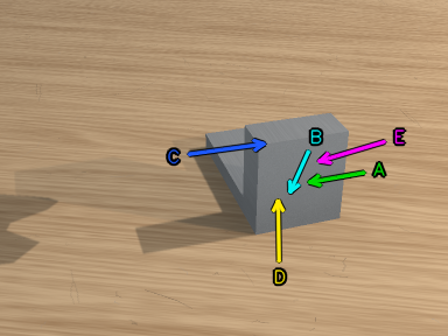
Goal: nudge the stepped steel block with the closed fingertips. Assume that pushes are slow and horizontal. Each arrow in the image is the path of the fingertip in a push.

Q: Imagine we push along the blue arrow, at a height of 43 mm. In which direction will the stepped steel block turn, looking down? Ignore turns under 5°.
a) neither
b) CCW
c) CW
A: b

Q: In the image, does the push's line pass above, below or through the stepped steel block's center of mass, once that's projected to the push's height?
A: Below it

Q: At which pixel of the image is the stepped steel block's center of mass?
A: (279, 169)

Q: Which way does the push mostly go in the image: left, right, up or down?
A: right
